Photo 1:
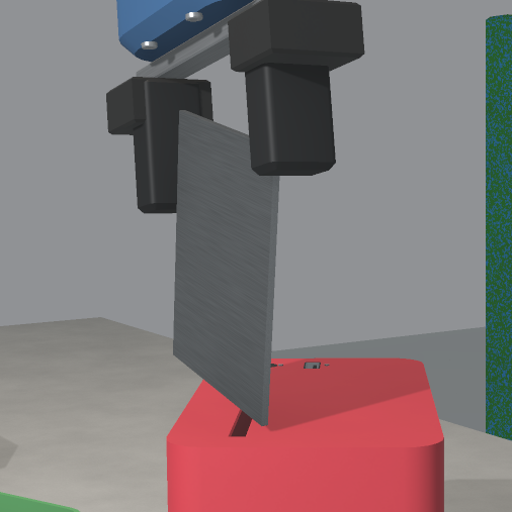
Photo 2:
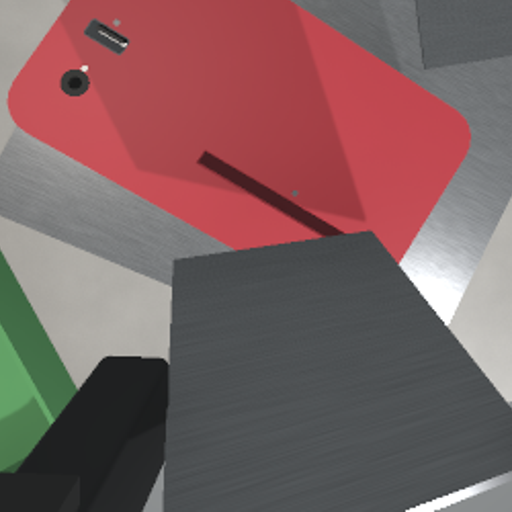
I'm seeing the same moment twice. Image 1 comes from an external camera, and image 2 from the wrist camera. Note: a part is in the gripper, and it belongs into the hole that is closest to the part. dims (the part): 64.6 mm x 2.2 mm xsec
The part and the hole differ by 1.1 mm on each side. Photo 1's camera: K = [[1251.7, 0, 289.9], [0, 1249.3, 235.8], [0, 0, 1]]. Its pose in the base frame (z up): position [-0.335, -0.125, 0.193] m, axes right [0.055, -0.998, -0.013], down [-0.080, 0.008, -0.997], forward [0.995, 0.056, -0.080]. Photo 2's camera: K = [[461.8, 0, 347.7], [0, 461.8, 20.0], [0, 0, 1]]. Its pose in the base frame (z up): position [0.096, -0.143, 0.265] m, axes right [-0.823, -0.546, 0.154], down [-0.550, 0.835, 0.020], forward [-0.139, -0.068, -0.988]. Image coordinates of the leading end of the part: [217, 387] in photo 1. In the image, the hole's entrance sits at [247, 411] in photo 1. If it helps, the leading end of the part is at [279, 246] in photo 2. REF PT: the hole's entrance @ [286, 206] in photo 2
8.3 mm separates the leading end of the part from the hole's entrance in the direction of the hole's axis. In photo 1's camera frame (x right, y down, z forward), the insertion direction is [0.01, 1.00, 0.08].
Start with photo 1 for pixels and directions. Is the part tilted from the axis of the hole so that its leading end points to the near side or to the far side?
Far side
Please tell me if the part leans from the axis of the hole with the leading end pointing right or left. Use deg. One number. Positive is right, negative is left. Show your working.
Leading end at [217, 387]
50 mm back along its center line: [222, 235]
If it were straight, that would be at [214, 230]
The difference has a component of 8.4 px right
At about 3.24 px/mm, that's 8.4 / 3.24 = 2.6 mm
Its tail end leans asin(2.6 / 50) = 3° that way, so its leading end points left
Answer: -3
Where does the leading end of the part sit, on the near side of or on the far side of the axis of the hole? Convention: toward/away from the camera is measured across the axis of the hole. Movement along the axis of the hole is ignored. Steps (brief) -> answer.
Photo 1: leading end at [217, 387], hole at [247, 411]
Photo 2: leading end at [279, 246], hole at [286, 206]
Let g be the gap along the axis, d the offset away from photo 1's camera, and s the offset to the right in photo 1
s ≈ -9.5 mm
In photo 1 it looks 7.5 mm out along the axis: 0.98 g + 0.22 d = 7.5
In photo 2 it looks -2.8 mm across the axis (right is positive): -0.86 d + 0.5 s = -2.8
Solving: g = 8.2 mm, d = -2.3 mm
Answer: Near side
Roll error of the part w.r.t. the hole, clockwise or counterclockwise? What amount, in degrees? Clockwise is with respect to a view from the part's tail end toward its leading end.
Counterclockwise, 32 degrees
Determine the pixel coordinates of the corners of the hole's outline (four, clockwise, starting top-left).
[249, 390], [262, 390], [244, 436], [230, 436]
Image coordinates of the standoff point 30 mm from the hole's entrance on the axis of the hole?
[246, 318]
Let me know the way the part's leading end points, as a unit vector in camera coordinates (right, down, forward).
[-0.05, 0.97, 0.26]
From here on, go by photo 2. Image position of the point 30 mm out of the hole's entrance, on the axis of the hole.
[288, 251]
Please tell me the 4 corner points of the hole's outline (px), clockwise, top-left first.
[205, 151], [369, 247], [362, 258], [197, 162]
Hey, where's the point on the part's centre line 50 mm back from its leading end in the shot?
[322, 362]
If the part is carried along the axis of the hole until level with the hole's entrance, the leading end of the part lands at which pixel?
[279, 234]
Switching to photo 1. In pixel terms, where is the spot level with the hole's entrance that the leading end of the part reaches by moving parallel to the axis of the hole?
[217, 413]
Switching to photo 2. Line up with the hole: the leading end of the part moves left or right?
Right
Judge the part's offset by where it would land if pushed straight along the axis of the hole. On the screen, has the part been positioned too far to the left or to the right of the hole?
It has been positioned too far to the left.
